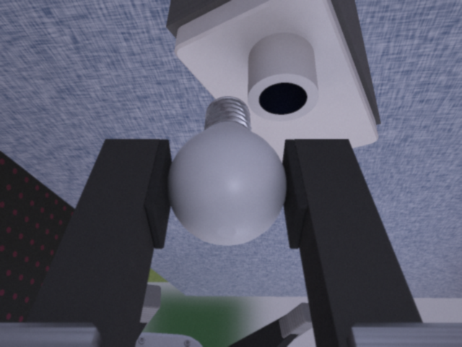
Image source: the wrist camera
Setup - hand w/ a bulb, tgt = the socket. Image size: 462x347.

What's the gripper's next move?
Swing the bulb's tail end 2.9° to the left and 18.3° further from the camera, pivoting on its leading end. Move the bulb 14 mm to the right and 2 mm nearer to the camera. Then slide it straight in.
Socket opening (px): (282, 99)
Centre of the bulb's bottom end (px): (227, 114)
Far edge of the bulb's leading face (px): (229, 132)
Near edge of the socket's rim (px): (284, 82)
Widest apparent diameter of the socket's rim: 49 px
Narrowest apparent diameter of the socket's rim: 32 px
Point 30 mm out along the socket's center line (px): (287, 206)
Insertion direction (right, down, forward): [0.03, -0.87, 0.49]
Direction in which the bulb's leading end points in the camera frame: [0.00, -0.67, 0.74]
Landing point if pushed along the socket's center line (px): (228, 106)
